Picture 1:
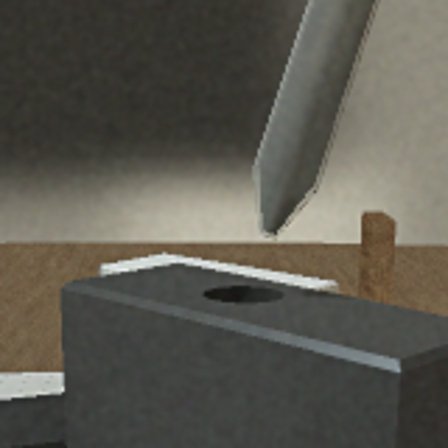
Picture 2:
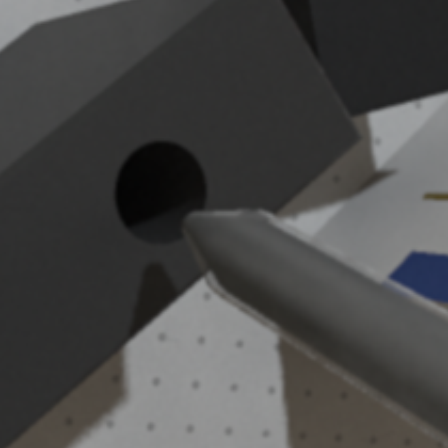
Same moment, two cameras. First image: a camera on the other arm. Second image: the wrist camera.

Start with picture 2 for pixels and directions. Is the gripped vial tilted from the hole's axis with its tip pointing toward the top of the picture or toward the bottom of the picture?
Up
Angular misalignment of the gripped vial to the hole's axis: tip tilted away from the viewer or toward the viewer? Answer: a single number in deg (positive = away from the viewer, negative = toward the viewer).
-11
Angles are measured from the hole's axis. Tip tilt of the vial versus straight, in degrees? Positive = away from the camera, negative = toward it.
-11°
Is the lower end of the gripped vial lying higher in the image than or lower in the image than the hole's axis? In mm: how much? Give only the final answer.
Lower, 3.3 mm
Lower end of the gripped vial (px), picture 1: (266, 237)
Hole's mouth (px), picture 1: (243, 294)
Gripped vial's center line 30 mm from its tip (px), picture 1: (327, 52)
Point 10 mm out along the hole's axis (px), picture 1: (244, 229)
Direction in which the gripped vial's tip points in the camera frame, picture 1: [-0.30, 0.95, 0.08]
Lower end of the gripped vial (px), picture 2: (191, 223)
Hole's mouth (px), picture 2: (161, 192)
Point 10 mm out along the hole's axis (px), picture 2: (204, 195)
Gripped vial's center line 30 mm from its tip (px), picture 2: (384, 339)
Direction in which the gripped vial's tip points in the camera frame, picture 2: [-0.46, -0.39, 0.80]
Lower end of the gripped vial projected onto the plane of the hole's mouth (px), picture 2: (153, 219)
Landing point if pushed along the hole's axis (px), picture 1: (265, 295)
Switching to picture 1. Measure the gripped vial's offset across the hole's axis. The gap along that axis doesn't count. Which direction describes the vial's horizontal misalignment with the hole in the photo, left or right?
Right
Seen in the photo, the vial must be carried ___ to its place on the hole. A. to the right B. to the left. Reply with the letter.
B
